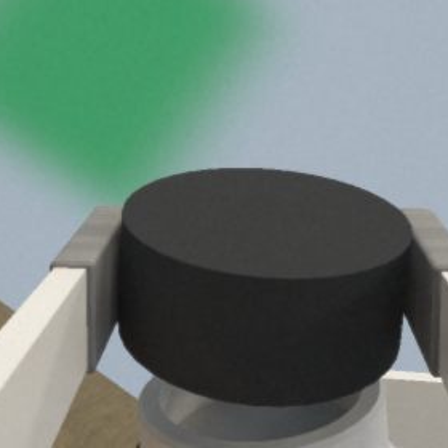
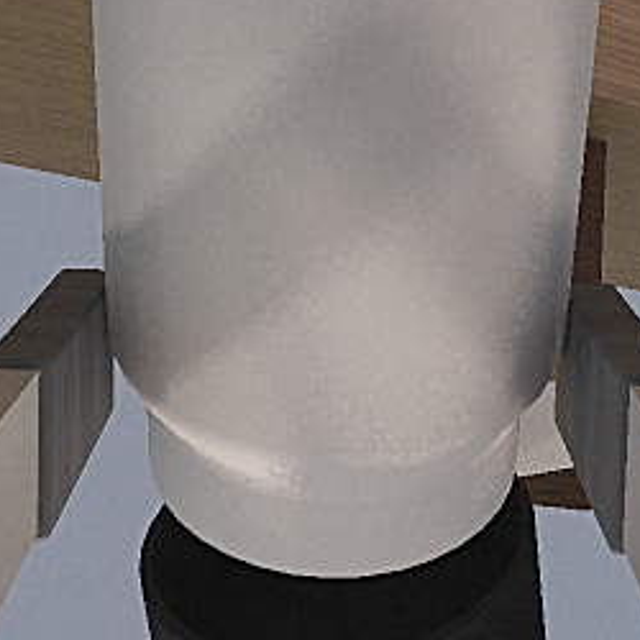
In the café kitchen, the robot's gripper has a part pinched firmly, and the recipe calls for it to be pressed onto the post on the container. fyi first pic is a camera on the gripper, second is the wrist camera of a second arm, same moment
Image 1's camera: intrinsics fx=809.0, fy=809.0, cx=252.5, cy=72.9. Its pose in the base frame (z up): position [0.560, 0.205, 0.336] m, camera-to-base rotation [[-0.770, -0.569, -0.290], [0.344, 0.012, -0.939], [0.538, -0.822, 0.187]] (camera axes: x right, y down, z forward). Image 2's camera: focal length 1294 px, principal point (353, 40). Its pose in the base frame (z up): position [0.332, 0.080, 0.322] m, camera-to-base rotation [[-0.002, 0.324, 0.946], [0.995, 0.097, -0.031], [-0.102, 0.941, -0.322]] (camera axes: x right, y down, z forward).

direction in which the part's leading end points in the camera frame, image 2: [-0.11, -0.96, -0.27]
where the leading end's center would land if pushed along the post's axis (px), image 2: (338, 449)
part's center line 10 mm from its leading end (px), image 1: (263, 268)
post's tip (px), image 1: (260, 386)
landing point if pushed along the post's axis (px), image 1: (263, 387)
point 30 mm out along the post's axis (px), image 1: (248, 213)
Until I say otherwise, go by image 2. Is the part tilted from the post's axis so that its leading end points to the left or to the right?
left
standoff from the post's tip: 11.2 mm
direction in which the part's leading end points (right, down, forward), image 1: [-0.07, 0.98, 0.20]
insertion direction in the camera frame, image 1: [0.07, 0.99, 0.09]
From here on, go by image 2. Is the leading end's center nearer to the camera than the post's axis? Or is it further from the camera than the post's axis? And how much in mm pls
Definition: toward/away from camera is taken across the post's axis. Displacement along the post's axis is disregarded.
0.3 mm nearer
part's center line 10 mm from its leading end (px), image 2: (346, 597)
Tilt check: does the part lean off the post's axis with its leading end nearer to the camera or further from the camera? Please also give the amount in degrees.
6° further
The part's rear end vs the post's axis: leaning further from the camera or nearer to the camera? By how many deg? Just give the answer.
6° nearer
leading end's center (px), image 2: (336, 526)
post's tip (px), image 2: (333, 447)
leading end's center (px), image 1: (259, 323)
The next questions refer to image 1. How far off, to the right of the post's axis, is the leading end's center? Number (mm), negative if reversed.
0.5
